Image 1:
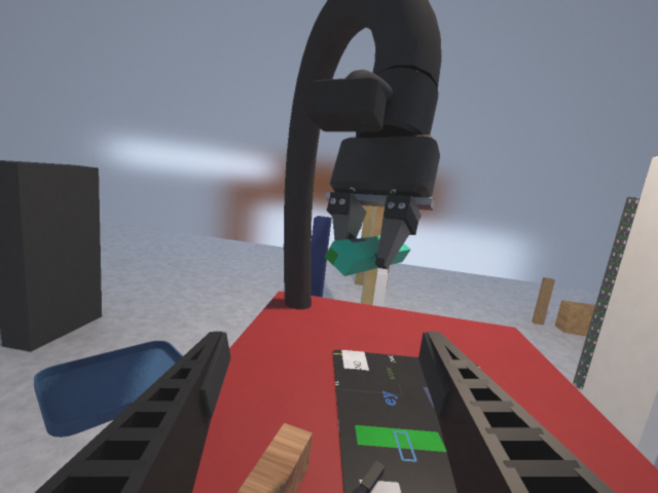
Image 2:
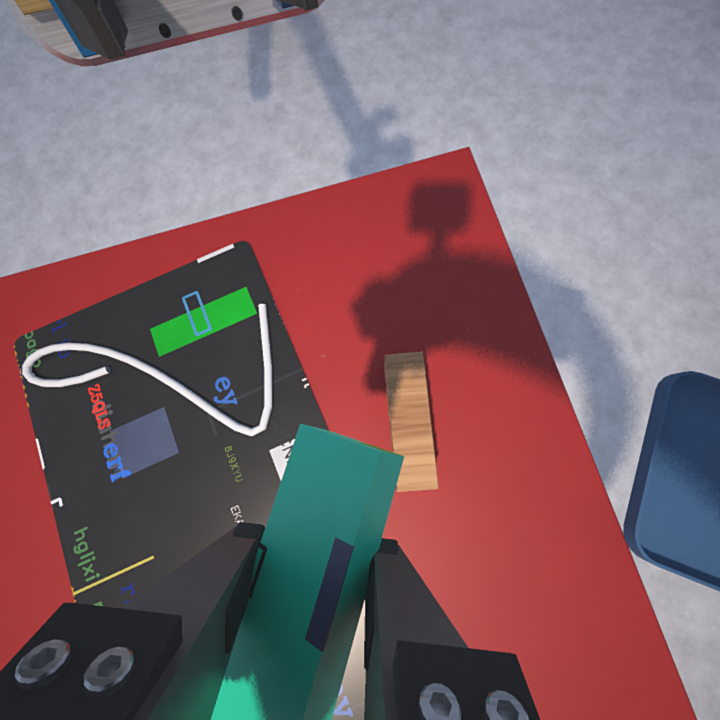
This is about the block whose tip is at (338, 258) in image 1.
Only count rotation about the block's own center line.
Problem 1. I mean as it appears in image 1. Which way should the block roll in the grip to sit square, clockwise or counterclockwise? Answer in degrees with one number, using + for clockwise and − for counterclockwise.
-29
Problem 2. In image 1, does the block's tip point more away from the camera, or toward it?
Toward
